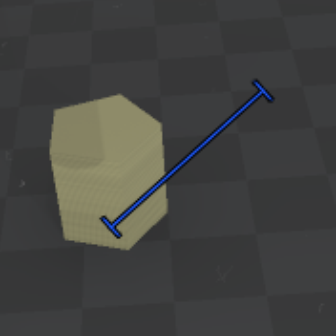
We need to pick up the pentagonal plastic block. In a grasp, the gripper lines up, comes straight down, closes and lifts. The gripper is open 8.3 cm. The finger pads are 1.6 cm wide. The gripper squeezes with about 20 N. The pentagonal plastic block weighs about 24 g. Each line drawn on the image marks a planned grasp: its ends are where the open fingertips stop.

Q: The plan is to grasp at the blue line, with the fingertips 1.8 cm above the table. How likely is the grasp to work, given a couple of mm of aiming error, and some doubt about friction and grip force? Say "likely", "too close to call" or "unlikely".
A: unlikely
